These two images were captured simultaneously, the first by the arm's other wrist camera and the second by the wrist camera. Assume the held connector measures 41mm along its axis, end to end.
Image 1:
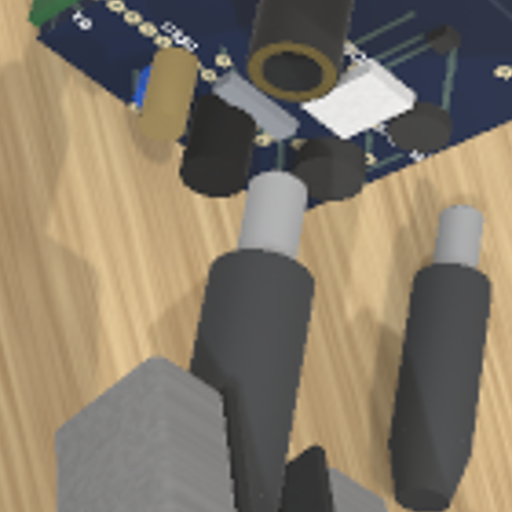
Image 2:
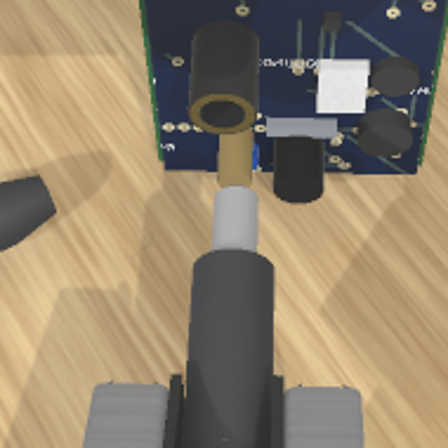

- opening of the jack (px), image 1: (292, 72)
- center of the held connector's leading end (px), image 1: (279, 183)
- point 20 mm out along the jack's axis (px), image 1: (258, 243)
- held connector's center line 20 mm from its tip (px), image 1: (246, 364)
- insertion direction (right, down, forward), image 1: [0.22, -0.85, 0.48]
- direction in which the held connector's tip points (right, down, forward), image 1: [0.21, -0.85, 0.49]
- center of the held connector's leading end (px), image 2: (236, 193)
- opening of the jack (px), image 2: (222, 114)
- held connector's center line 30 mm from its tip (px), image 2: (227, 420)
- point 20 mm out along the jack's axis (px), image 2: (215, 248)
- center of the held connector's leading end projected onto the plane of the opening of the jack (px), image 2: (239, 120)
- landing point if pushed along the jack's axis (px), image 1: (297, 89)

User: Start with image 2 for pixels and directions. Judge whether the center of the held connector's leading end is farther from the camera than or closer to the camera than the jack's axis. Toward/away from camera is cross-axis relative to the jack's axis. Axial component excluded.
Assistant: farther

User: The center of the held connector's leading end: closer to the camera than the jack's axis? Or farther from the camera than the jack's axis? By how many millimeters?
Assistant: farther, 1.2 mm

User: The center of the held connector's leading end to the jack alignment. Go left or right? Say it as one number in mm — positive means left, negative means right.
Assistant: +2.2

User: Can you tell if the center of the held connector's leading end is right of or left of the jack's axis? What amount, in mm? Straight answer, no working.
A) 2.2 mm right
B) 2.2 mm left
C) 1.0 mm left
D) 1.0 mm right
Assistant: A

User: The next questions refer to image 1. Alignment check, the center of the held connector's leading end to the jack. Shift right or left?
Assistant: left

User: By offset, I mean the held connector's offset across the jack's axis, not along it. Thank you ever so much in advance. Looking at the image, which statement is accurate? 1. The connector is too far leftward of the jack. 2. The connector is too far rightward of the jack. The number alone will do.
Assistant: 2

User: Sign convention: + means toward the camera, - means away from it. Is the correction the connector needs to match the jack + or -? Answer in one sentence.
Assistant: The correction is +.

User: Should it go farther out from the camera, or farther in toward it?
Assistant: Farther in toward the camera, 2.4 mm.
